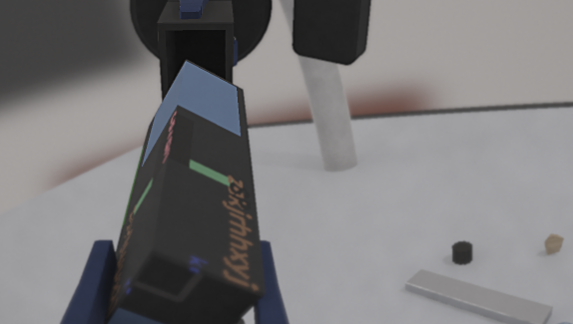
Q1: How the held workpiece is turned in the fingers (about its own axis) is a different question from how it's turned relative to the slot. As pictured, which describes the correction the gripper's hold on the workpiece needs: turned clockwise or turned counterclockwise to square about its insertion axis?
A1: It needs to be turned counterclockwise.
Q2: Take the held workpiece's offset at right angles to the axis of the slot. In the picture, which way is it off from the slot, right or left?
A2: right
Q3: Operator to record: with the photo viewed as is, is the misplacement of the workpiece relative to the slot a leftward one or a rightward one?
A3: Rightward
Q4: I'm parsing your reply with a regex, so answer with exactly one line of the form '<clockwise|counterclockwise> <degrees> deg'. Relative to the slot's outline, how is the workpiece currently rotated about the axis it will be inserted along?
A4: clockwise 30 deg
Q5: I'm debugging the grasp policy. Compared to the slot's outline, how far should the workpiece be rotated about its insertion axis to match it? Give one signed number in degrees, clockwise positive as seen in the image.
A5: -30°
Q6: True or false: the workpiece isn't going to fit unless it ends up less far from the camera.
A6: True
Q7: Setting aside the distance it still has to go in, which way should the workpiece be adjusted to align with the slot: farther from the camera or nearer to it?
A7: Nearer
